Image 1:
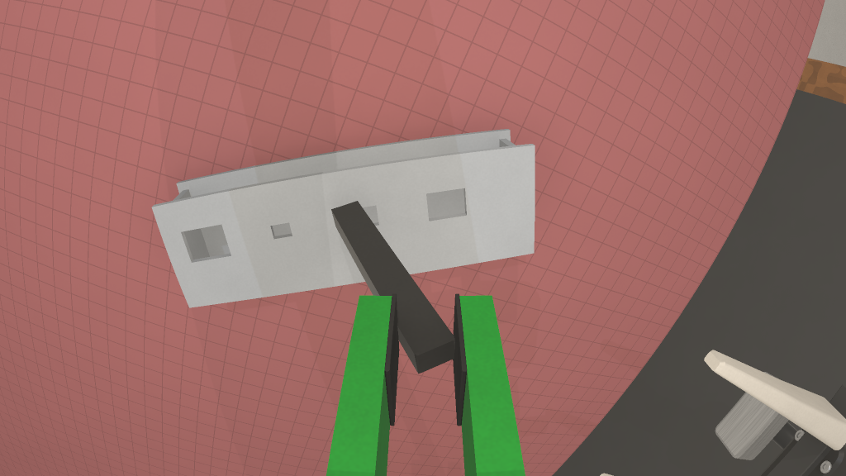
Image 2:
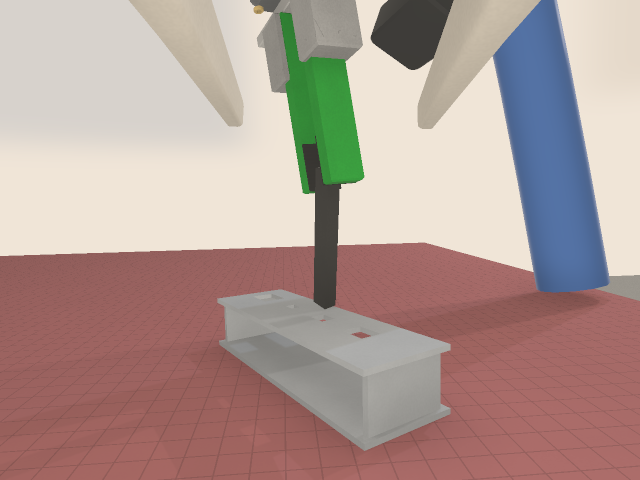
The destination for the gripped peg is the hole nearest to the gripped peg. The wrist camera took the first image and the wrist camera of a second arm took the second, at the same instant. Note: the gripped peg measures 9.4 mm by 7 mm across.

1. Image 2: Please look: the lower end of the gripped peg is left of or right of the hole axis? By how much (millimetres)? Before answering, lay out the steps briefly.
Tip at (324, 304), hole at (322, 317)
Gap along the axis ≈ 5.2 mm
Pushed straight in, it lands at (324, 314)
Its miss has a component of 1.9 px right
Scale that way ≈ 1.97 px/mm
Offset = 1.9 / 1.97 = 1.0 mm
So: Right, 1.0 mm
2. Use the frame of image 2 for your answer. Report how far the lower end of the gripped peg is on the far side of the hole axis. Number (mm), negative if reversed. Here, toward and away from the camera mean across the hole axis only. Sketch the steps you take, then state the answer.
Image 2: tip at (324, 304), hole at (322, 317)
Image 1: tip at (346, 213), hole at (363, 217)
Let g be the gap along the axis, d the offset away from image 2's camera, and s the offset to the right in image 2
s ≈ 1.0 mm
In image 2 it looks 6.9 mm out along the axis: 0.97 g + 0.26 d = 6.9
In image 1 it looks -5.8 mm across the axis (right is positive): -0.88 d + 0.48 s = -5.8
Solving: g = 5.2 mm, d = 7.1 mm
So: 7.1
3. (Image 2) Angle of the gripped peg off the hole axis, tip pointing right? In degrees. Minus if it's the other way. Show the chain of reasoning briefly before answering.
Tip at (324, 304)
50 mm back along its center line: (326, 211)
If it were straight, that would be at (322, 206)
The difference has a component of 4.2 px right
At about 2.05 px/mm, that's 4.2 / 2.05 = 2.0 mm
Its tail end leans asin(2.0 / 50) = 2° that way, so its tip points left
So: -2
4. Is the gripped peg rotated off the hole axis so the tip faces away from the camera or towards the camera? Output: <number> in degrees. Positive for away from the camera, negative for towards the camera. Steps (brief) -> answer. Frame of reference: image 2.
If it were straight, the gripped peg would be seen about 77° from end-on
It's seen about 60° from end-on
Its tail end leans 77 - 60 = 17° towards the camera, so its tip points away from the camera
So: 17
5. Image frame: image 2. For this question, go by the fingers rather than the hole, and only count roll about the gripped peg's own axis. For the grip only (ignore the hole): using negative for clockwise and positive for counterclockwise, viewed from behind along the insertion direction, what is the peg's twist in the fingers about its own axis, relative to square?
7°
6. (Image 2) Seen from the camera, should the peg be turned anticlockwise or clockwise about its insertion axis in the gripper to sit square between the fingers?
Clockwise
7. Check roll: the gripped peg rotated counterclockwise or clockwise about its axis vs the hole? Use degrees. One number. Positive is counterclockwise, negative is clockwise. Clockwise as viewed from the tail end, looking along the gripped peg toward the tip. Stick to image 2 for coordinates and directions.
3
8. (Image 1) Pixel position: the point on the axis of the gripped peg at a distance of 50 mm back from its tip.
(401, 301)
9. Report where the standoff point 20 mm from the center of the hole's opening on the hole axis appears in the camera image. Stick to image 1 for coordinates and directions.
(365, 242)
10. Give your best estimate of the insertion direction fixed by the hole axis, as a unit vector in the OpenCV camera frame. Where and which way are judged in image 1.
[-0.16, -0.44, 0.88]
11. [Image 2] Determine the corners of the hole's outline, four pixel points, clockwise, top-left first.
(310, 317), (323, 314), (335, 318), (322, 321)
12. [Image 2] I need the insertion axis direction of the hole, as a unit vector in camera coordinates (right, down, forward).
[0.02, 1.00, 0.09]
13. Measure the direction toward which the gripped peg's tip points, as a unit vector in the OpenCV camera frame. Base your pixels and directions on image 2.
[-0.02, 0.93, 0.37]
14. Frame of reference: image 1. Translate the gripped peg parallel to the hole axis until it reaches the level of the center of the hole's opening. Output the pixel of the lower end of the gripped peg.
(346, 207)
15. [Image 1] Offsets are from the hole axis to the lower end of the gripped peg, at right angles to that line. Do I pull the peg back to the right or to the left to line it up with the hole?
right
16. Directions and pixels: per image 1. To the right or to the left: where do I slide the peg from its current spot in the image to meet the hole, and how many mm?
To the right, 6.0 mm
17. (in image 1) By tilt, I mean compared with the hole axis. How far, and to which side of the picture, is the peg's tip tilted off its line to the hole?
16° to the left
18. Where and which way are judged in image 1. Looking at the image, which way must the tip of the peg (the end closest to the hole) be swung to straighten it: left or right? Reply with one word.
right
